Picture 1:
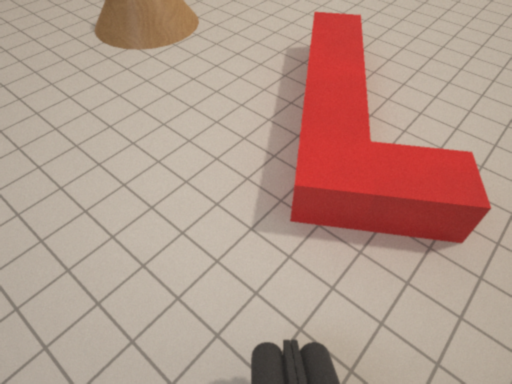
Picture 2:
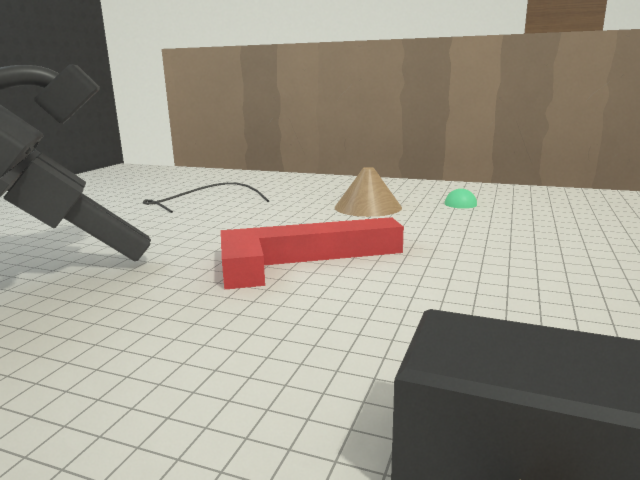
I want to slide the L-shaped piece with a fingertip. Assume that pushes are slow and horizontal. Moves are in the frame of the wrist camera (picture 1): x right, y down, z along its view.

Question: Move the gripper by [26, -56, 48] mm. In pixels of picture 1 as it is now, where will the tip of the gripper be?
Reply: [340, 179]

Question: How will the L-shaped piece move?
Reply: It slides along with almost no turn.

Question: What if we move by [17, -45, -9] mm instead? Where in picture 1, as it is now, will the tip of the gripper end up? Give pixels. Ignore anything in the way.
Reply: [359, 214]

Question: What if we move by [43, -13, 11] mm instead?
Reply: [423, 312]
